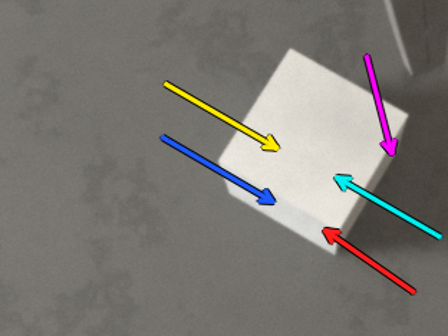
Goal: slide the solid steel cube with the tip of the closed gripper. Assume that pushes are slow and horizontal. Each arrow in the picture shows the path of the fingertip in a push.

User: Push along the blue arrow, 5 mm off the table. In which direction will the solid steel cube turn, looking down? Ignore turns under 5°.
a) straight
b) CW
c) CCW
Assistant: c
